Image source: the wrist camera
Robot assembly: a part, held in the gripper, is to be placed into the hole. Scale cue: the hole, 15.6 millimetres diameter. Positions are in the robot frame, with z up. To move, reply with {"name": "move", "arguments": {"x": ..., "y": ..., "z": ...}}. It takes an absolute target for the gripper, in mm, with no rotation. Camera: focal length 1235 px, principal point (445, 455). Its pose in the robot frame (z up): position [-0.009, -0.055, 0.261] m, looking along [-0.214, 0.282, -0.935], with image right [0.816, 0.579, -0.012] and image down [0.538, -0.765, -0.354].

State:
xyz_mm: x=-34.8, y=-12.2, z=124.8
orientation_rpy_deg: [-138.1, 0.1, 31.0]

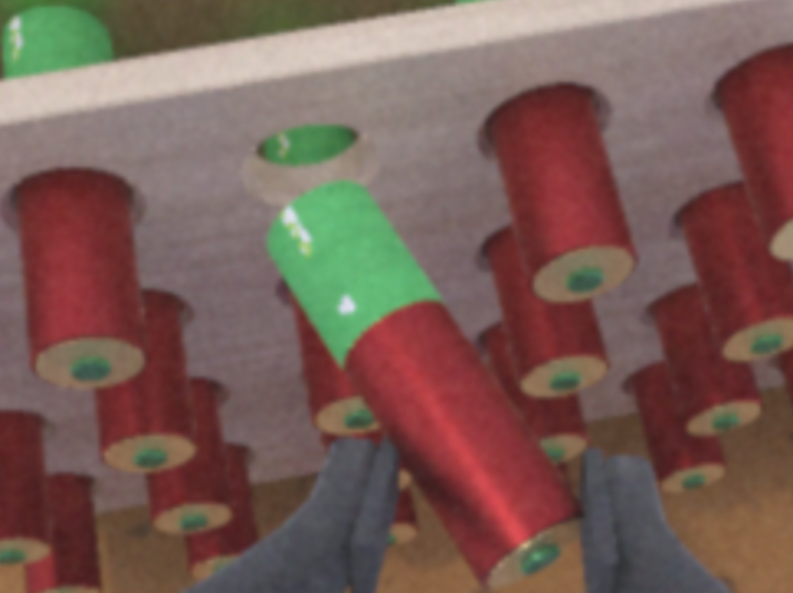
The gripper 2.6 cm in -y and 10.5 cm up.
{"name": "move", "arguments": {"x": -34.8, "y": -38.2, "z": 229.8}}
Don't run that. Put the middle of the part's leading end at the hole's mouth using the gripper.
{"name": "move", "arguments": {"x": -43.3, "y": -3.5, "z": 118.1}}
